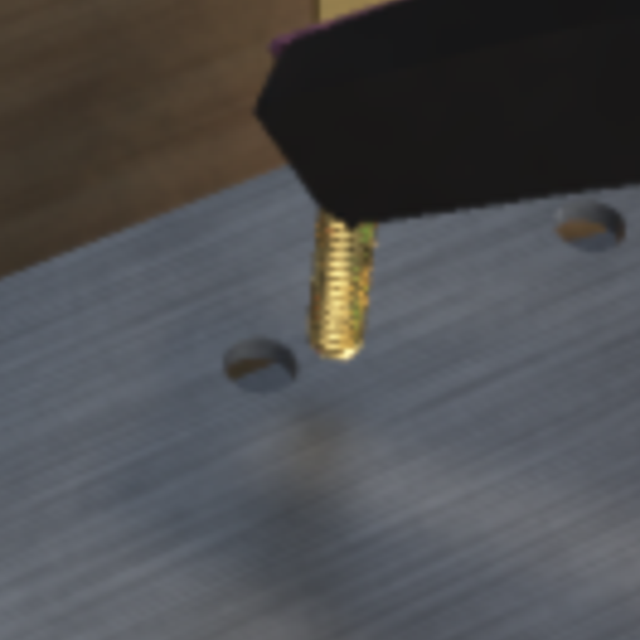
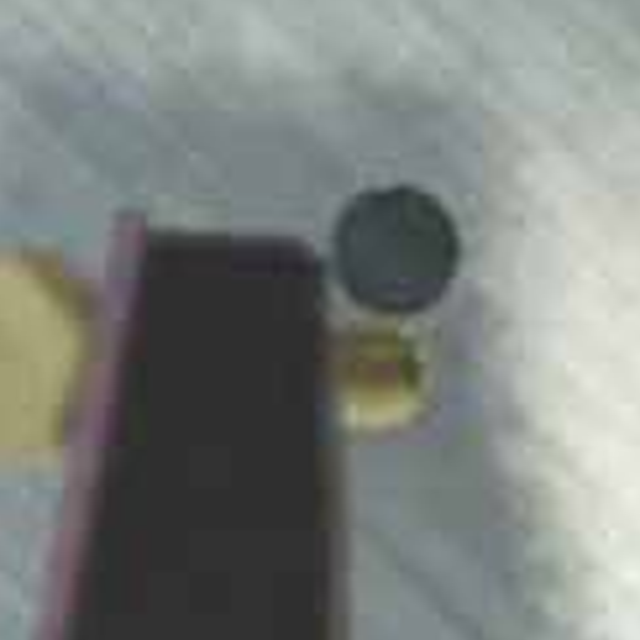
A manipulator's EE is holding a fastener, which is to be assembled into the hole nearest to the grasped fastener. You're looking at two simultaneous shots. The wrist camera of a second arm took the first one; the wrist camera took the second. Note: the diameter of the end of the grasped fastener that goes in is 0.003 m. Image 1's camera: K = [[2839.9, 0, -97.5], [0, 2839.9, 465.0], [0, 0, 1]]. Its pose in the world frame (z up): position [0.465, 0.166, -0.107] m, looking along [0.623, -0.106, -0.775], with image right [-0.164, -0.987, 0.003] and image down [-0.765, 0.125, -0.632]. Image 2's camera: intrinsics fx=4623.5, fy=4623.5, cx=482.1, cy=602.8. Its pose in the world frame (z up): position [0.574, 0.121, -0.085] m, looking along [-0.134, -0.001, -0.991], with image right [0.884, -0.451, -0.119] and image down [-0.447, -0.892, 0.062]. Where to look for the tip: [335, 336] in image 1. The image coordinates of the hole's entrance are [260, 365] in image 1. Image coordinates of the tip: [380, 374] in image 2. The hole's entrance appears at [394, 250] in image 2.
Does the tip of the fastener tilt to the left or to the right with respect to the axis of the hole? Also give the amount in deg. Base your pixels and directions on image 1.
Right, 3°

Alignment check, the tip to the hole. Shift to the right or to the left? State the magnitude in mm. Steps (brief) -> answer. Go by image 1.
Tip at [335, 336], hole at [260, 365]
Gap along the axis ≈ 3.4 mm
Pushed straight in, it lands at [327, 380]
Its miss has a component of 68.3 px to the right
Scale that way ≈ 19.31 px/mm
Offset = 68.3 / 19.31 = 3.5 mm
So: Left, 3.5 mm

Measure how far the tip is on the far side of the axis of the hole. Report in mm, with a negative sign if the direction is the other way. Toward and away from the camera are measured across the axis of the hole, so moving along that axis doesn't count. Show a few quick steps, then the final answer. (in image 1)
Tip at [335, 336], hole at [260, 365]
Gap along the axis ≈ 3.4 mm
Pushed straight in, it lands at [327, 380]
Its miss has a component of 3.9 px nearer to the camera
Scale that way ≈ 14.32 px/mm
Offset = 3.9 / 14.32 = 0.3 mm
So: -0.3

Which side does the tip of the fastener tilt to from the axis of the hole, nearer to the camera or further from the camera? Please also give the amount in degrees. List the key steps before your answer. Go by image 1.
Tip at [335, 336]
10 mm back along its center line: [346, 227]
If it were straight, that would be at [360, 198]
The difference has a component of 27.6 px nearer to the camera
At about 14.73 px/mm, that's 27.6 / 14.73 = 1.9 mm
Its rear end leans asin(1.9 / 10) = 11° that way, so its tip points further from the camera
So: Further, 11°
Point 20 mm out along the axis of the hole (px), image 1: [303, 84]
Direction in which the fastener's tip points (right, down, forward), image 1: [0.08, 0.49, 0.87]
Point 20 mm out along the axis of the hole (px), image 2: [282, 239]
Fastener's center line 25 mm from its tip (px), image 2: [27, 358]
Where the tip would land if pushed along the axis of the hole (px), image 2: [396, 372]

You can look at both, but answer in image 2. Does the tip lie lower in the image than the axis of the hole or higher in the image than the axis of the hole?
Lower

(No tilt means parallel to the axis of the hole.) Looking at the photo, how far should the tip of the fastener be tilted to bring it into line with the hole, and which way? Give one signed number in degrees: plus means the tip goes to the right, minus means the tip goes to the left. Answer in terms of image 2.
-11°

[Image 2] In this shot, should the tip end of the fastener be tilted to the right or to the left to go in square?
It should be tilted to the left.
